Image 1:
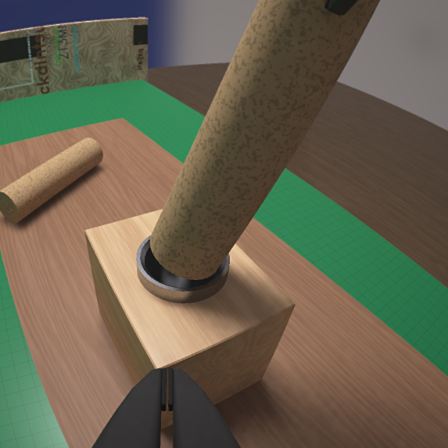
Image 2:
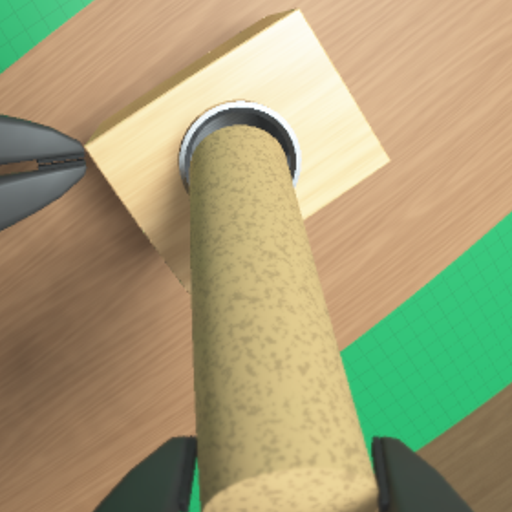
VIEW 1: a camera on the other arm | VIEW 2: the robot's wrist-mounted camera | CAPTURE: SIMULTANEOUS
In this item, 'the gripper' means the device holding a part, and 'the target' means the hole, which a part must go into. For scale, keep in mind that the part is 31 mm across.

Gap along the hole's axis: 5 mm
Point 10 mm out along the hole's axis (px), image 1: x=184, y=238
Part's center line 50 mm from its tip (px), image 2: x=252, y=268
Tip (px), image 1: x=185, y=249

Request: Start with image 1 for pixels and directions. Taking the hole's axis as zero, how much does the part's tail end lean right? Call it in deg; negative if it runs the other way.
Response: 19.2

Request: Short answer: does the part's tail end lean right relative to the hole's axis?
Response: Yes

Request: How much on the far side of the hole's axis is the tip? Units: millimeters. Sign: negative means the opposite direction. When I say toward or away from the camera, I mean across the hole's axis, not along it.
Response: -2

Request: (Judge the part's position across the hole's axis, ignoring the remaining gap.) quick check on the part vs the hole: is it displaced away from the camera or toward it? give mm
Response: toward the camera, 2 mm
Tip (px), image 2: x=238, y=169
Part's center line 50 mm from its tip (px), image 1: x=240, y=151
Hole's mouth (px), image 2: x=241, y=163
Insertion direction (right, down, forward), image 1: [-0.02, 0.84, 0.53]
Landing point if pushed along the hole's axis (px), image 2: x=236, y=165
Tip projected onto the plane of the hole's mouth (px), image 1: x=185, y=258
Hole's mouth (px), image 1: x=183, y=256

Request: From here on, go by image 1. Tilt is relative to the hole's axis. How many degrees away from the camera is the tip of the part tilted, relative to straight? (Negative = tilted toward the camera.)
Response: 3.6°

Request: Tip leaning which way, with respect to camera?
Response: Away from the camera.

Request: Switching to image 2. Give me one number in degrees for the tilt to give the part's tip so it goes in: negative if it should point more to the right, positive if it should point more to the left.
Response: +3.1°

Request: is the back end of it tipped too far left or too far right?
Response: left
